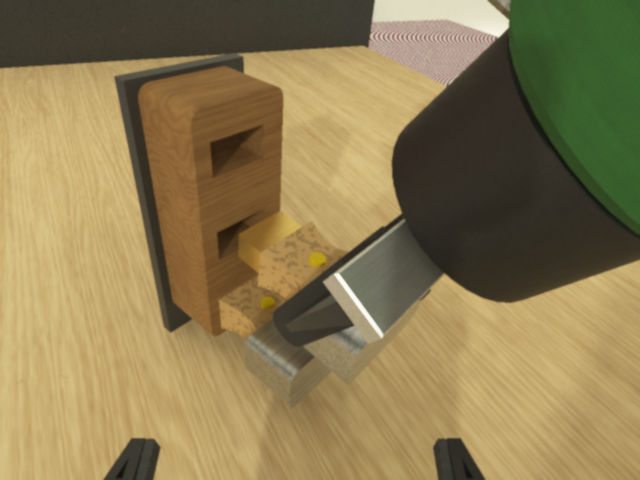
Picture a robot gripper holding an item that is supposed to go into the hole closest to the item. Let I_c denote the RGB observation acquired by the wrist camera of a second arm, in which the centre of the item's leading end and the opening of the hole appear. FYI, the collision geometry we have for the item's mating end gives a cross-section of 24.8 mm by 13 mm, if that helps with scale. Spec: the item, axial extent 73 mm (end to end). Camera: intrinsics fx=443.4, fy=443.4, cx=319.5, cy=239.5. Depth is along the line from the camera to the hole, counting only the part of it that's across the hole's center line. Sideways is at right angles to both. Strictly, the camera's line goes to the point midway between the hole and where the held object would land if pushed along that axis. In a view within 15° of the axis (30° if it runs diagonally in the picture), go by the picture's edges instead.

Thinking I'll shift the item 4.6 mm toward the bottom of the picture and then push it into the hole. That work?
No. Swing the item's rear end 4° toward the top of the picture and 5° toward the viewer, pivoting on its leading end. Turn it 2° clockwise, as seen from its rear end. Then make that move, and push it straight in.
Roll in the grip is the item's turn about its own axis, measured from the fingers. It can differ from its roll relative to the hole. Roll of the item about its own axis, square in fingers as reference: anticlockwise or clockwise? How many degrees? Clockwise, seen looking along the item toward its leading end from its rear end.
0°
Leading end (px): [258, 232]
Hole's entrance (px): [241, 234]
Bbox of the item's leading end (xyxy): [238, 211, 278, 254]
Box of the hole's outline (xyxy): [216, 208, 263, 260]
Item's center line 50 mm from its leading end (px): [343, 297]
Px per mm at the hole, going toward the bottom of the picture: 2.2
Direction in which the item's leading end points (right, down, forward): [-0.74, -0.53, 0.41]
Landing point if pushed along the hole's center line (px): [247, 225]
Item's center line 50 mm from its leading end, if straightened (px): [345, 288]
